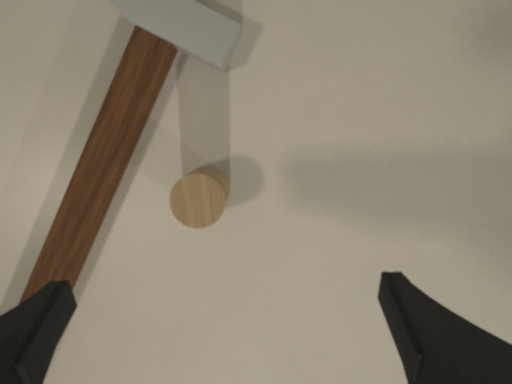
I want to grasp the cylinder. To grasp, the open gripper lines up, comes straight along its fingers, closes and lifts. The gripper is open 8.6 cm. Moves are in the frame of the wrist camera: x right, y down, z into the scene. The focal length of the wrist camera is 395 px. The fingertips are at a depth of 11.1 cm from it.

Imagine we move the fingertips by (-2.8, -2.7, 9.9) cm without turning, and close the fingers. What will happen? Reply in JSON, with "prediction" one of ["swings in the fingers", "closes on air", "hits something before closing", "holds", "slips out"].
{"prediction": "holds"}
